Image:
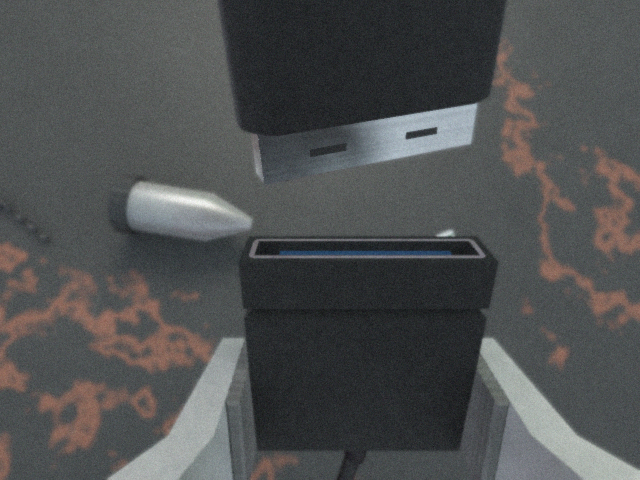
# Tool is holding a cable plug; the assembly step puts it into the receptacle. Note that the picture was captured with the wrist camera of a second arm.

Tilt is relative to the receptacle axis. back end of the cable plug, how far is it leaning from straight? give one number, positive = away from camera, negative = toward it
-8°
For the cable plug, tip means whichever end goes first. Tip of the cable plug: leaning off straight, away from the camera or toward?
Away
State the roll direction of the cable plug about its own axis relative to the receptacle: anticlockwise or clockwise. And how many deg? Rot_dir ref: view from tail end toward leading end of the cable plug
anticlockwise, 21 degrees
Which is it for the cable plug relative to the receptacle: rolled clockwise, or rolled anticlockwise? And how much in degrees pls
anticlockwise, 21 degrees
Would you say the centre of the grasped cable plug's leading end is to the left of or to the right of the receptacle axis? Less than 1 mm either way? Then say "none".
none
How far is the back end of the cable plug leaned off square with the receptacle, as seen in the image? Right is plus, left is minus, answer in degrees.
-2°
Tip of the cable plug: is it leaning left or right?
Right.
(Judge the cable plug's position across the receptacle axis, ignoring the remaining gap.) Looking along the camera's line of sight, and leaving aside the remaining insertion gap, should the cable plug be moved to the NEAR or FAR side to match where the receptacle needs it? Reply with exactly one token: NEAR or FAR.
NEAR
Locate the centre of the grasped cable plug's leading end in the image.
[368, 158]
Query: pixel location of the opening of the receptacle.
[365, 248]
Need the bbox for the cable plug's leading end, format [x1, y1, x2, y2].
[256, 136, 470, 186]
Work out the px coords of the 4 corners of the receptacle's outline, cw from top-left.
[258, 241], [469, 241], [480, 255], [254, 255]
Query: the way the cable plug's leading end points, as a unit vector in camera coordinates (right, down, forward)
[0.04, 0.85, 0.53]
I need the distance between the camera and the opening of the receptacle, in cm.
6.3 cm
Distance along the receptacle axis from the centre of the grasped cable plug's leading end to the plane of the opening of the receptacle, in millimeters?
13.2 mm
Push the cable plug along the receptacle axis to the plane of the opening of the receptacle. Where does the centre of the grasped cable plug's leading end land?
[364, 238]
